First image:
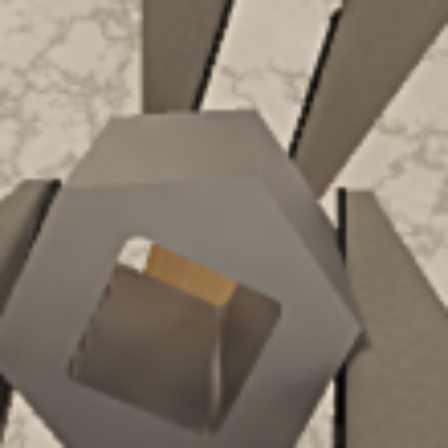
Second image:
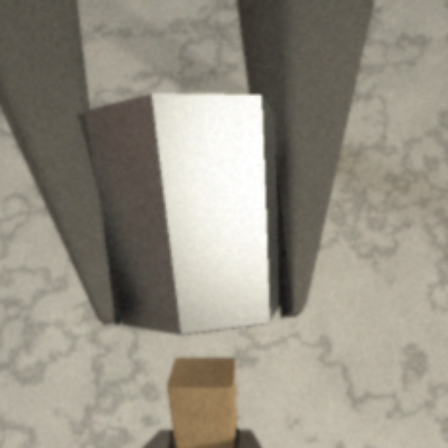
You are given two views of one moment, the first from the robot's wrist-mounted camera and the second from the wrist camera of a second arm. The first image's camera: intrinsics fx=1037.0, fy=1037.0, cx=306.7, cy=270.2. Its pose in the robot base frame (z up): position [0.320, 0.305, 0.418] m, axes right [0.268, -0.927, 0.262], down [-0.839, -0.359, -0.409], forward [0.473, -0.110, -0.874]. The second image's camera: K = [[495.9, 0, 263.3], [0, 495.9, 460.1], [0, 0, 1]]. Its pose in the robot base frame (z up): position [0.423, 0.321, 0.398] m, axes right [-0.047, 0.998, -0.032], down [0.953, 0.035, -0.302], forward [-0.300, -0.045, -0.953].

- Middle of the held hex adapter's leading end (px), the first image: (194, 231)
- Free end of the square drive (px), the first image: (204, 255)
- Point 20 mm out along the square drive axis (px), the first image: (197, 280)
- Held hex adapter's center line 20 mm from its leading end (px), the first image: (182, 295)
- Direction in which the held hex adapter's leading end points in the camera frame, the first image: [-0.05, -0.32, 0.95]
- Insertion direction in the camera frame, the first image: [-0.06, -0.14, 0.99]
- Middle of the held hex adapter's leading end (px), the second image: (205, 316)
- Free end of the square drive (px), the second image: (202, 371)
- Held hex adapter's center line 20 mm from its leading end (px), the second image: (192, 188)
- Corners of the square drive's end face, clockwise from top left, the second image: (175, 357), (235, 357), (232, 387), (166, 387)
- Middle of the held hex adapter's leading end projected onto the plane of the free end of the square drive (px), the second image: (210, 381)
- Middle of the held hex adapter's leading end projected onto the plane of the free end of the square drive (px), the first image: (199, 220)
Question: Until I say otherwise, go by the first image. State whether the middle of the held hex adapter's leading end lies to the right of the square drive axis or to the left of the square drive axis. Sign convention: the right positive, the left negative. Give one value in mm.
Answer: -0.5
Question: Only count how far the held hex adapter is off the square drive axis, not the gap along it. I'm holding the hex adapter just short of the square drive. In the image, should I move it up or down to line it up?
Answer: down
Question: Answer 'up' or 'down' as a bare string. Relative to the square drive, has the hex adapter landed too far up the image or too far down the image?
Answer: up
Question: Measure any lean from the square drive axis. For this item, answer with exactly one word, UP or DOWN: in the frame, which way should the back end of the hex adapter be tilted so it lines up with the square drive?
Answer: UP
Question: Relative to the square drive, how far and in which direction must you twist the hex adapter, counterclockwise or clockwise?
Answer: Twist it 8° counterclockwise.
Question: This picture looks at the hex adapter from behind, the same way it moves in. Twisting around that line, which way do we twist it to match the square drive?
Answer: Counterclockwise.
